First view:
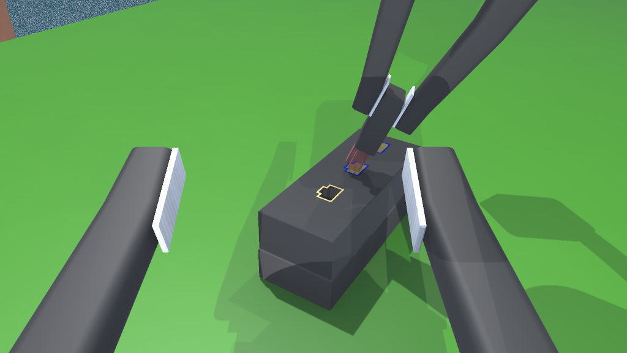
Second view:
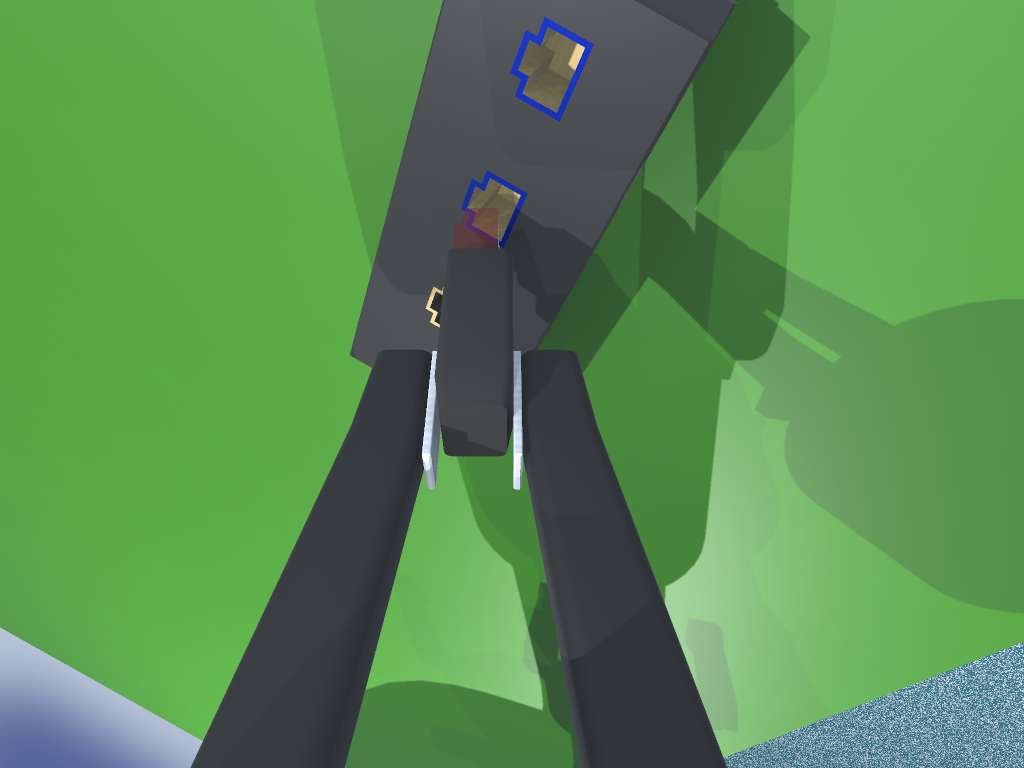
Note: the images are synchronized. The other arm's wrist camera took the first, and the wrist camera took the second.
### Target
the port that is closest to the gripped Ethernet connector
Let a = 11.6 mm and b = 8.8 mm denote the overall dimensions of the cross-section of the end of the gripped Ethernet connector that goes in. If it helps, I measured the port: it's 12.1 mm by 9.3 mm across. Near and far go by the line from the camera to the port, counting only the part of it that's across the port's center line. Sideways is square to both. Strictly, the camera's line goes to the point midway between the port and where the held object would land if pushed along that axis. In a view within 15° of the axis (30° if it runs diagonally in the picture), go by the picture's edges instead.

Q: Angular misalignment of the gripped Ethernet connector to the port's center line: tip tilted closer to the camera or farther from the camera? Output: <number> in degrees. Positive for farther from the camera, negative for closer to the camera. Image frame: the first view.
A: 8
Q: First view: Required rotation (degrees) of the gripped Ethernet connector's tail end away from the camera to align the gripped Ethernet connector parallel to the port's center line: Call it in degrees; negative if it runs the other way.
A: 8
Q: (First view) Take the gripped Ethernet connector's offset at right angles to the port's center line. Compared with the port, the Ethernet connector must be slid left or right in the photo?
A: Right
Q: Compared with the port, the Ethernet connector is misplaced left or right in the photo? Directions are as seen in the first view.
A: Left
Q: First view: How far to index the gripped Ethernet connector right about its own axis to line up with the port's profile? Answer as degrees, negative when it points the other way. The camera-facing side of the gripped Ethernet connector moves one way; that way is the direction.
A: -20
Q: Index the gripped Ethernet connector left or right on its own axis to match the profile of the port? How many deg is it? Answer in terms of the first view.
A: 20 degrees left
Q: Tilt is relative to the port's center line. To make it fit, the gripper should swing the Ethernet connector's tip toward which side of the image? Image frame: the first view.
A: Right
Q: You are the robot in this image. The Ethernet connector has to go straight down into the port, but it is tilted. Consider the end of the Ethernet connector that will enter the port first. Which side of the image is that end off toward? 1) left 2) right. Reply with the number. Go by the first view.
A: 1
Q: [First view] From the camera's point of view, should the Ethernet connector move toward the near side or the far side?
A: Toward the far side.
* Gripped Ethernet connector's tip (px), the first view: [354, 164]
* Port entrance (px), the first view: [356, 168]
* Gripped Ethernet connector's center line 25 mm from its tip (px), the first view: [373, 131]
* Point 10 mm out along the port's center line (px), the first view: [358, 153]
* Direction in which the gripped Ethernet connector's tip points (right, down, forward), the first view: [-0.36, 0.69, 0.63]
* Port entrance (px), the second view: [495, 210]
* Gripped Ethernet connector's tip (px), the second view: [482, 232]
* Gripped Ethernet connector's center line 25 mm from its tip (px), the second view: [479, 314]
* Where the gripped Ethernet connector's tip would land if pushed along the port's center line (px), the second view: [490, 222]
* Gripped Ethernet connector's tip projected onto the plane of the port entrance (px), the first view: [354, 170]
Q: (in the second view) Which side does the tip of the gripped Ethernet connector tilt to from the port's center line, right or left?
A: Left
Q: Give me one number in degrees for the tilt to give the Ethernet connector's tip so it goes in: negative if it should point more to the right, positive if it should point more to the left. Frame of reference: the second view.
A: -20°
